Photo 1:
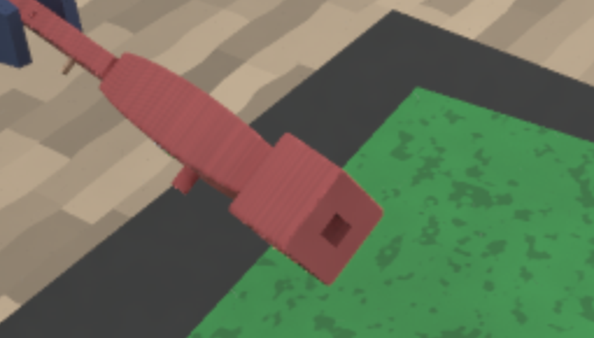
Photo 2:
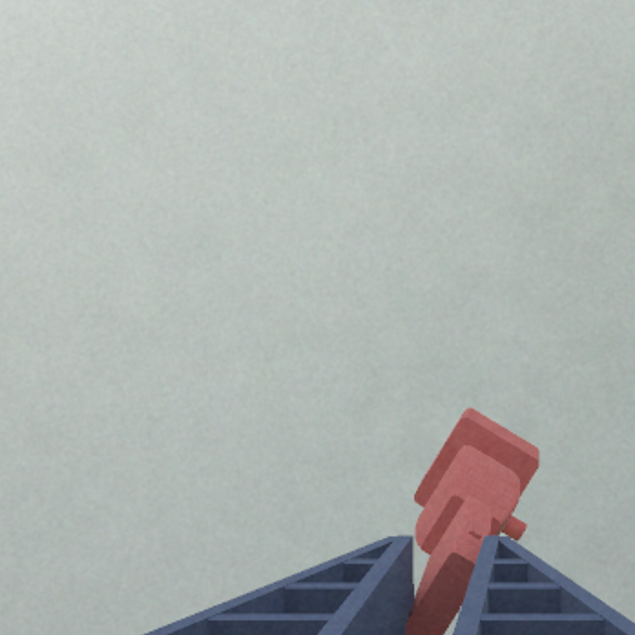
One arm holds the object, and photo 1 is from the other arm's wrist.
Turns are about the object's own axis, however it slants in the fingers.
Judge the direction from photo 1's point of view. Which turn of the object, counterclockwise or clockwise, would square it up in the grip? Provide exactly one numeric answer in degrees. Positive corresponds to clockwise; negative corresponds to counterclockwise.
32

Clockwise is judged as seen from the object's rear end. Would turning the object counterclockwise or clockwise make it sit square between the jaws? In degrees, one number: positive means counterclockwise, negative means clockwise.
32

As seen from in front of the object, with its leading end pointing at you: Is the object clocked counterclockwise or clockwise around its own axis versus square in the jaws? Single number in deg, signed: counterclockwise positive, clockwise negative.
32
